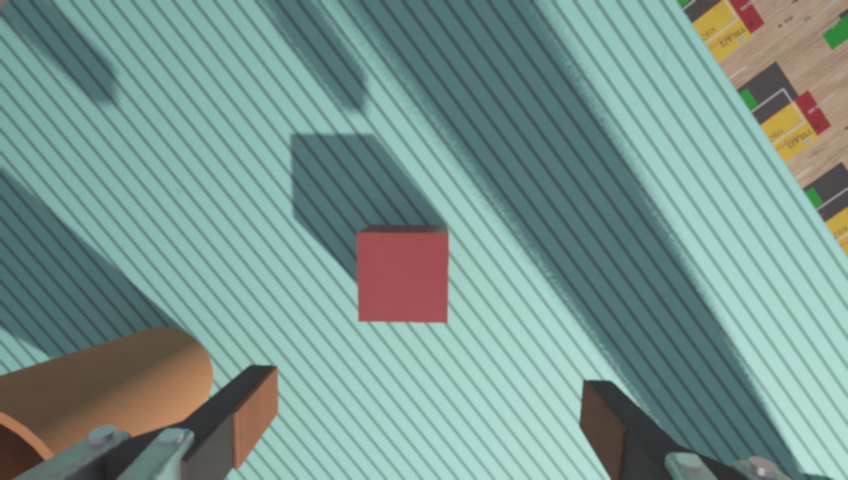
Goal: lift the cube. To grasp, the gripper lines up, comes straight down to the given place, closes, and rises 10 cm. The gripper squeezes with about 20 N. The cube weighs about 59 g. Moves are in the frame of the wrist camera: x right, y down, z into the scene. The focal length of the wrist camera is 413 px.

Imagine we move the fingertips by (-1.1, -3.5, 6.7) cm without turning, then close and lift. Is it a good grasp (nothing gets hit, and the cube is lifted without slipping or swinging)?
Yes.
